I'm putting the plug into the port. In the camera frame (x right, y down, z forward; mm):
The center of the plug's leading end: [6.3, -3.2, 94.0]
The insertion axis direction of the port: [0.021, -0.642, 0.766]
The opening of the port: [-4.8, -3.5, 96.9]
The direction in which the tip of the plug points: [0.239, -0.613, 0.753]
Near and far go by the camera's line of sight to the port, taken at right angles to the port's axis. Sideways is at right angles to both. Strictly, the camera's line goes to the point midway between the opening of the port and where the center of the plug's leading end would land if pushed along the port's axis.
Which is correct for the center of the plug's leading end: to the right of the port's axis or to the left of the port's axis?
Right
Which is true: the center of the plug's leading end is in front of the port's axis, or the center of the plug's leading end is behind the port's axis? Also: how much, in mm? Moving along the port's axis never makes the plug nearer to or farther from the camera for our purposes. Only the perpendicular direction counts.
In front, 1.8 mm
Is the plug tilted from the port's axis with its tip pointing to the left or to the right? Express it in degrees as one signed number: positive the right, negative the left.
12.6
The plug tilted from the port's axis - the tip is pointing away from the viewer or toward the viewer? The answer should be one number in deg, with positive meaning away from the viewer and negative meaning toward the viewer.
0.6
